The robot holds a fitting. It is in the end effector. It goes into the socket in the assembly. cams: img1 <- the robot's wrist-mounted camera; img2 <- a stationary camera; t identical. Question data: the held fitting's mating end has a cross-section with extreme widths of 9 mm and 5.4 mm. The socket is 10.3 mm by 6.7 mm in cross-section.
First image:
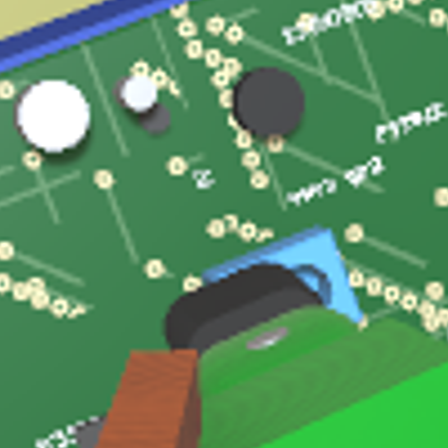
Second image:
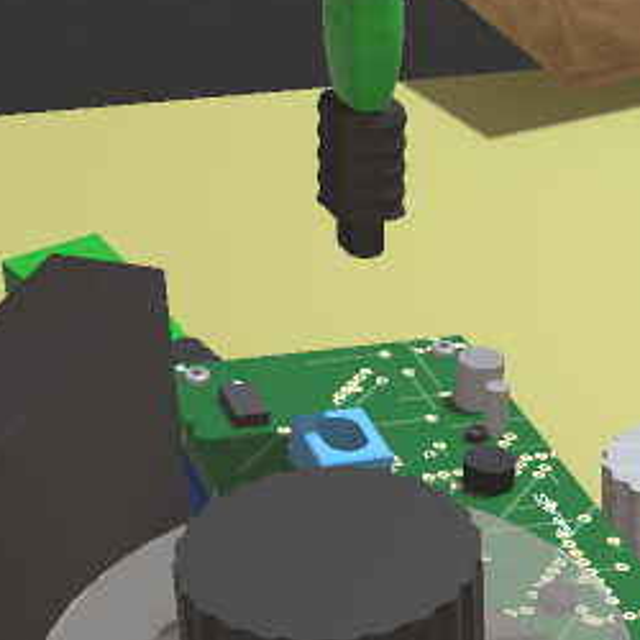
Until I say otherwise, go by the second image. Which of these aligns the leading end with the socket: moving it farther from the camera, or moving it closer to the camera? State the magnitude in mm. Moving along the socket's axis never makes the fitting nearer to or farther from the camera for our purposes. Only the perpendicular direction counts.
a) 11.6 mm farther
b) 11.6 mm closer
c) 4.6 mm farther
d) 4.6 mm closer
b
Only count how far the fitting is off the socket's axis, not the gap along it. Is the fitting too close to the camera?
No.
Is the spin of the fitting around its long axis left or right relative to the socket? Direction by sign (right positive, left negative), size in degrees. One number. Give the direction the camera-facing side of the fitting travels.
2
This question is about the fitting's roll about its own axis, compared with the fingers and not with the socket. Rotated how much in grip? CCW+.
+20°
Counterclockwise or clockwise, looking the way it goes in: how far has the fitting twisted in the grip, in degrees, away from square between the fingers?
counterclockwise, 20 degrees
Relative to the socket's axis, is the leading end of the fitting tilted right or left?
Right
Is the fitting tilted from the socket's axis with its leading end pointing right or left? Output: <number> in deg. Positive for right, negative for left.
3
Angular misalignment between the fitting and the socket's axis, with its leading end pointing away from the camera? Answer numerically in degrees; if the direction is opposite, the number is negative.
-4
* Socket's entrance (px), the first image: (289, 299)
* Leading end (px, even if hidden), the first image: (231, 316)
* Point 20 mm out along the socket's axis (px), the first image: (332, 318)
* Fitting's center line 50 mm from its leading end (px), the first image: (314, 415)
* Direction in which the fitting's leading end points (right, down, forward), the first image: [-0.18, -0.13, 0.98]
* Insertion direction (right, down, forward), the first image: [-0.24, -0.08, 0.97]
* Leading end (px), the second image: (360, 247)
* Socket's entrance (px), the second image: (341, 433)
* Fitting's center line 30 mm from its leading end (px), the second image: (362, 46)
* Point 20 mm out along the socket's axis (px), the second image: (348, 312)
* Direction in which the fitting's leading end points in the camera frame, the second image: [-0.05, 0.89, 0.45]
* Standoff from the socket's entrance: 24.7 mm
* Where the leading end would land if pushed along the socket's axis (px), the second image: (351, 396)
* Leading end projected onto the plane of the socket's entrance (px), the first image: (187, 293)
